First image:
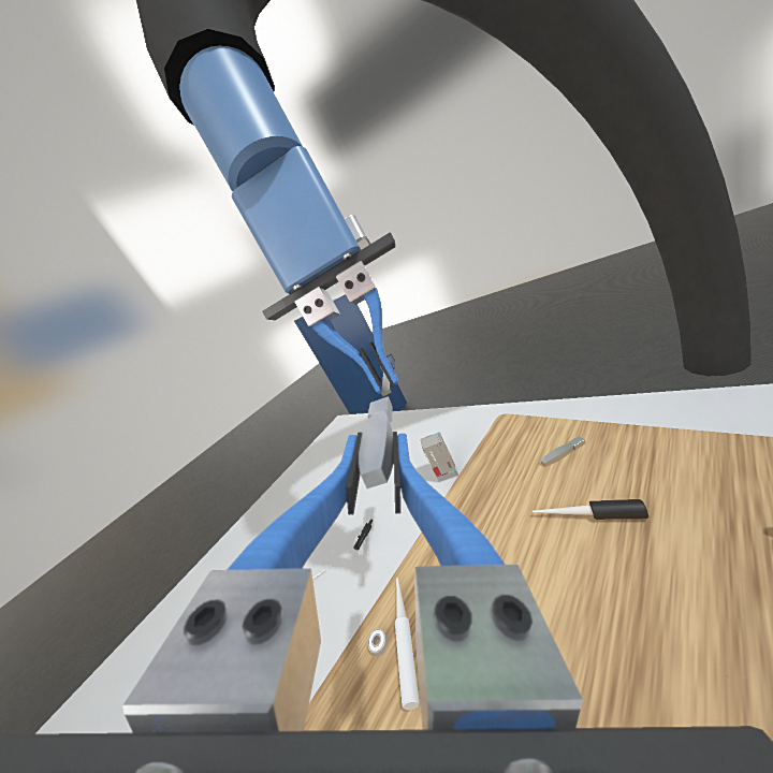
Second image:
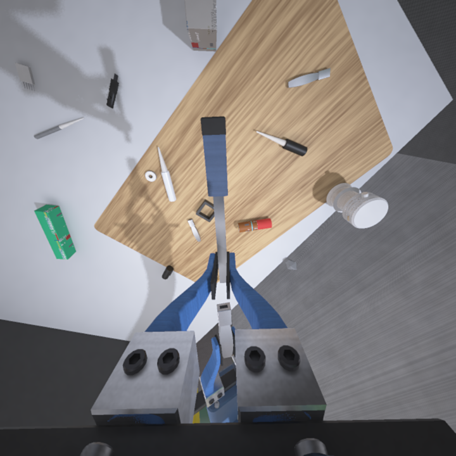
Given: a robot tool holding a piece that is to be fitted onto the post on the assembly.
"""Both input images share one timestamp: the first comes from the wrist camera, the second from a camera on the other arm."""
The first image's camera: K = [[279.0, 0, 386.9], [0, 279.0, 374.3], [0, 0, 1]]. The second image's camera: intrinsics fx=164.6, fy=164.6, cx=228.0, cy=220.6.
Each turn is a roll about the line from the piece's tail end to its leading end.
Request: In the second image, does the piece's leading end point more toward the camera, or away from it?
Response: toward
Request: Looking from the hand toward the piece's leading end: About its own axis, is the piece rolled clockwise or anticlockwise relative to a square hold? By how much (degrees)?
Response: anticlockwise, 19 degrees
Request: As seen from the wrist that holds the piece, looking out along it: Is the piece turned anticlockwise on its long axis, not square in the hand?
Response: yes
